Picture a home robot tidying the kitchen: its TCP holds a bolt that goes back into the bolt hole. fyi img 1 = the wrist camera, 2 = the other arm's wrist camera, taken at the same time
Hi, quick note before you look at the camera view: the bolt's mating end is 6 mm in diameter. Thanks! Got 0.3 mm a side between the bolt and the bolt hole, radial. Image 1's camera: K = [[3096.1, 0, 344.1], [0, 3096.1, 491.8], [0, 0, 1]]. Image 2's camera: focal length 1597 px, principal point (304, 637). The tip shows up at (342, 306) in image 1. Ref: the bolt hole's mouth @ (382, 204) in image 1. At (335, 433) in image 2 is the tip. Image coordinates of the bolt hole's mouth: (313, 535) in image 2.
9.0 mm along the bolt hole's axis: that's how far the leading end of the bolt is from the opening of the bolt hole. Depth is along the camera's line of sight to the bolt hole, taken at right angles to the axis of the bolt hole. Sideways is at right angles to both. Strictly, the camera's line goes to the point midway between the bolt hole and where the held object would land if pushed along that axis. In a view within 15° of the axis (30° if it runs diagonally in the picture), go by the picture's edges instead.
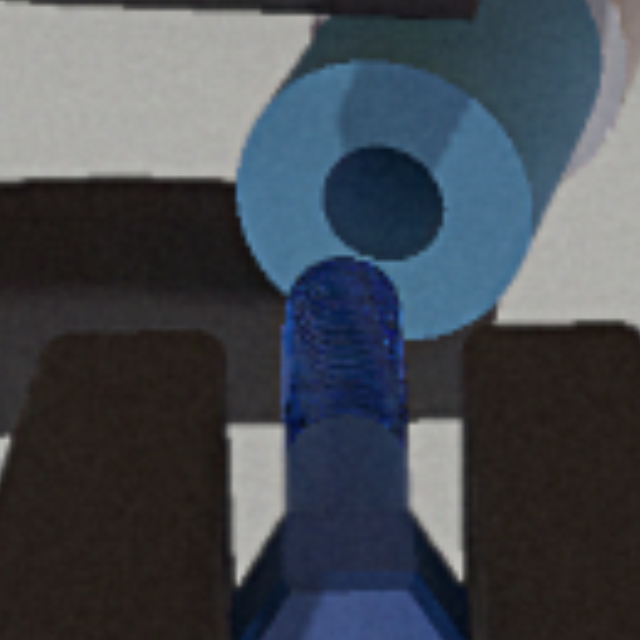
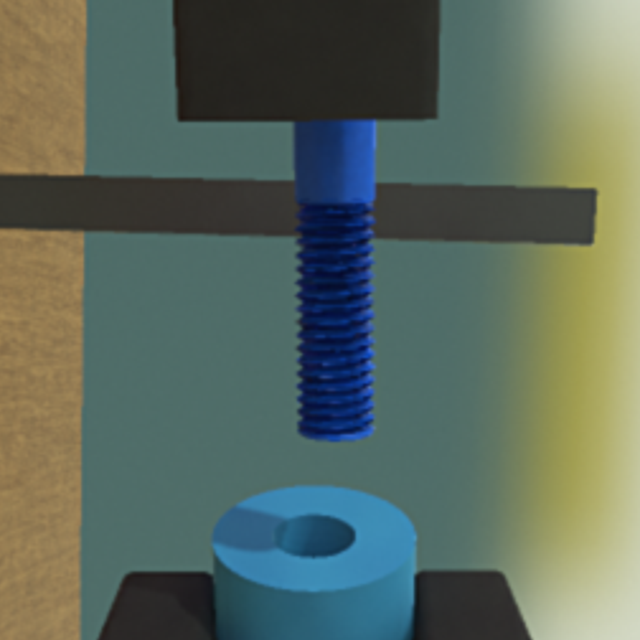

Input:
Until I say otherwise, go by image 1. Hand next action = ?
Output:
Swing the bolt's rear end 13 degrees left and 7 degrees away from the camera, pivoting on its tip. Shift the bolt 0.8 mm left and 1.5 mm toward the camera. Then guide it straight in.
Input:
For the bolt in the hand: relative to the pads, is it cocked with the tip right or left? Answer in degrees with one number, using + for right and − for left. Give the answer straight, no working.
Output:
0
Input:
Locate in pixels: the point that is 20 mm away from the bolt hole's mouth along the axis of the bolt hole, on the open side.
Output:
(285, 374)
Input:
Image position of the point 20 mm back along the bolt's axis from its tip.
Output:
(347, 499)
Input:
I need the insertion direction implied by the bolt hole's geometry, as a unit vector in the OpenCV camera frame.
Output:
[0.24, -0.48, 0.84]
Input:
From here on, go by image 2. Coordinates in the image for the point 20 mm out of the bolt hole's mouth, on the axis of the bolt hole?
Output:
(312, 296)
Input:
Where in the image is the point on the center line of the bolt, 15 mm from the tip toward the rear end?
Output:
(334, 230)
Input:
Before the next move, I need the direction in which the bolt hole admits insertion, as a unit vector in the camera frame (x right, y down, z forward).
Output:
[0.01, 0.82, 0.57]
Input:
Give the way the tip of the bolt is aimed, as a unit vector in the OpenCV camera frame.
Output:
[0.01, 0.94, 0.34]
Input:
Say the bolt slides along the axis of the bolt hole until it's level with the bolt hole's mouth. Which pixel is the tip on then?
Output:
(335, 535)
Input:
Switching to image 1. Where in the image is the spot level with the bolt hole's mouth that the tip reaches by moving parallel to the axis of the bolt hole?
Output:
(383, 233)
